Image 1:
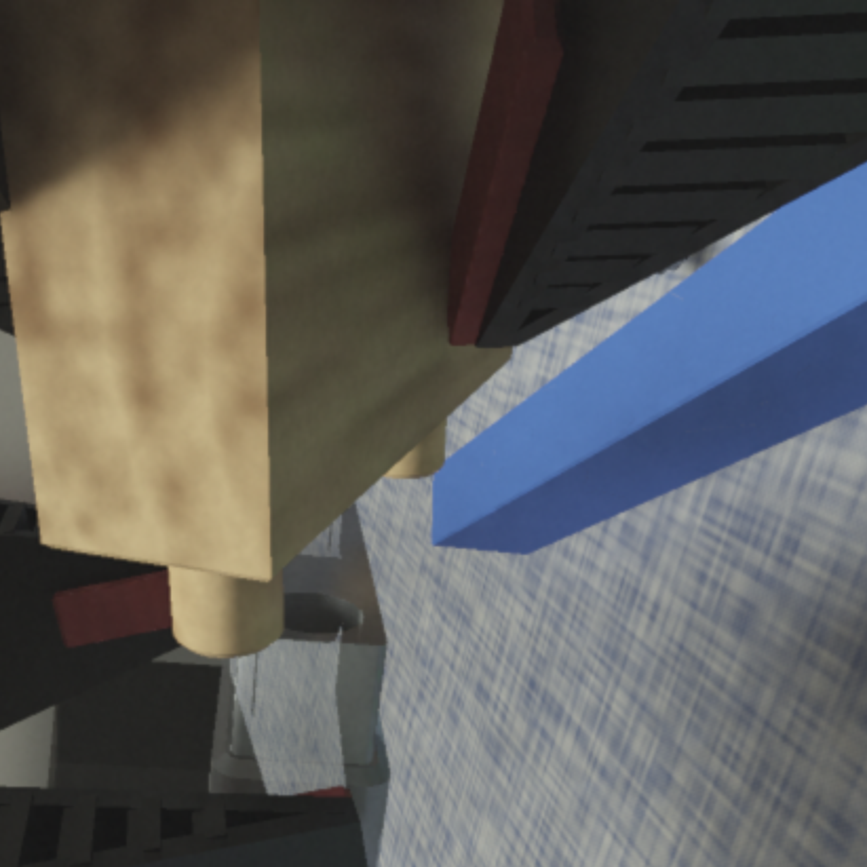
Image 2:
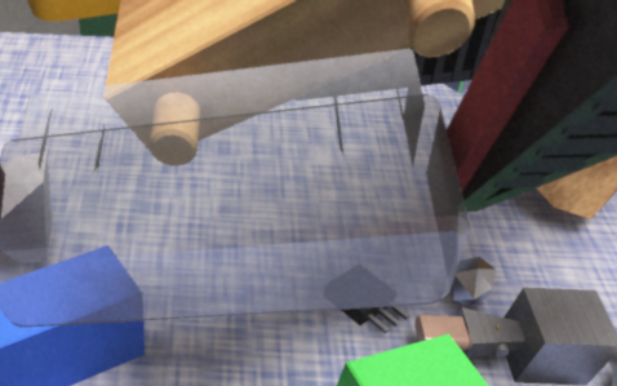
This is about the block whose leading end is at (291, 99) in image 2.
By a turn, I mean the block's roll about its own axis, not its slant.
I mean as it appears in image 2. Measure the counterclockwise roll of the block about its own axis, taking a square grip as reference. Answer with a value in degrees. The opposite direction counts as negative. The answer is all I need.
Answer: 23
